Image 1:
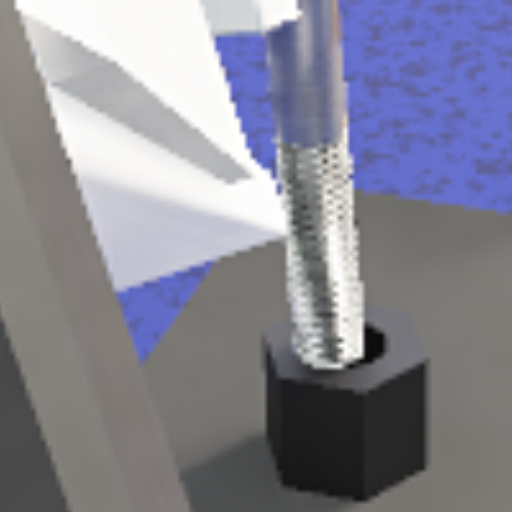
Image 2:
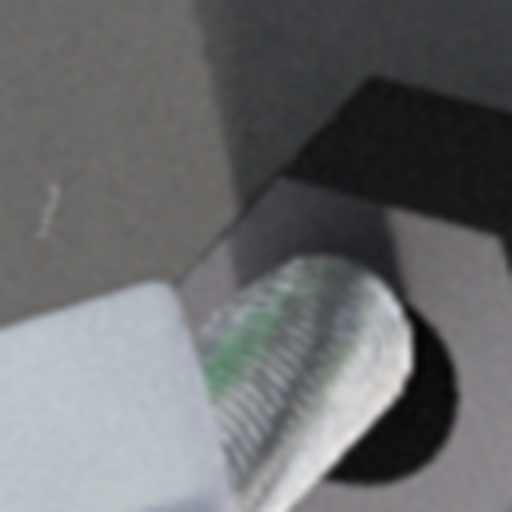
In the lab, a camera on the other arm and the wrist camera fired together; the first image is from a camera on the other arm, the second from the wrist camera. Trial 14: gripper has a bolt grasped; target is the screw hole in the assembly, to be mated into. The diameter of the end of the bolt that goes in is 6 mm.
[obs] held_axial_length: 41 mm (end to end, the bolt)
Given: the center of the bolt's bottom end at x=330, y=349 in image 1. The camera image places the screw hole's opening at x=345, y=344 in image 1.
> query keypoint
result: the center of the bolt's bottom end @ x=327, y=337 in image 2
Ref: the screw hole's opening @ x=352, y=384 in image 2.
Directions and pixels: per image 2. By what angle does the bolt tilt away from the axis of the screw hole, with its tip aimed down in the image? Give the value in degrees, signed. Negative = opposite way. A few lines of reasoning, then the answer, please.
Tip at x=327, y=337
10 mm back along its center line: x=235, y=424
If it were straight, that would be at x=241, y=446
The difference has a component of 20.7 px up in the image
At about 29.53 px/mm, that's 20.7 / 29.53 = 0.7 mm
Its tail end leans asin(0.7 / 10) = 4° that way, so its tip points down in the image
Final answer: 4

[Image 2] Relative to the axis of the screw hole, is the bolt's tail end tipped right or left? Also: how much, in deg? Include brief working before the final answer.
Tip at x=327, y=337
10 mm back along its center line: x=235, y=424
If it were straight, that would be at x=241, y=446
The difference has a component of 6.7 px left
At about 30.82 px/mm, that's 6.7 / 30.82 = 0.2 mm
Its tail end leans asin(0.2 / 10) = 1° that way, so its tip points right
Final answer: 1 degree left

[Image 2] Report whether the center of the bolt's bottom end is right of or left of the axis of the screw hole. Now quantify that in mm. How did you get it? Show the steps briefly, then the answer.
Tip at x=327, y=337, screw hole at x=352, y=384
Gap along the axis ≈ 0.3 mm
Pushed straight in, it lands at x=330, y=334
Its miss has a component of 24.3 px left
Scale that way ≈ 29.21 px/mm
Offset = 24.3 / 29.21 = 0.8 mm
Final answer: 0.8 mm left

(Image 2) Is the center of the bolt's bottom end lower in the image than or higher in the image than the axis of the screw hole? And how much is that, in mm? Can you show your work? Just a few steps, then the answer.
Tip at x=327, y=337, screw hole at x=352, y=384
Gap along the axis ≈ 0.3 mm
Pushed straight in, it lands at x=330, y=334
Its miss has a component of 47.4 px up in the image
Scale that way ≈ 27.95 px/mm
Offset = 47.4 / 27.95 = 1.7 mm
Final answer: 1.7 mm higher

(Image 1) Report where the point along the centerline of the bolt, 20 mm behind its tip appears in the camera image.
x=312, y=144

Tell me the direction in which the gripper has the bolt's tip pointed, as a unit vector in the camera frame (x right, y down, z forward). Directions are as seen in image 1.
[0.06, 0.73, 0.69]

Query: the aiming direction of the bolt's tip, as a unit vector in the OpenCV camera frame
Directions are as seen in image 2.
[0.37, -0.20, 0.91]

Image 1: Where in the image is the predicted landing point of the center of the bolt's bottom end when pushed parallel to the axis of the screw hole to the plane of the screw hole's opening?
x=330, y=353

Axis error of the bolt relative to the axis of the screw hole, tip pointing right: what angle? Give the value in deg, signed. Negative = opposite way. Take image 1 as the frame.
3

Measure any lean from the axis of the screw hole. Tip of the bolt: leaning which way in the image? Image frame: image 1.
Right
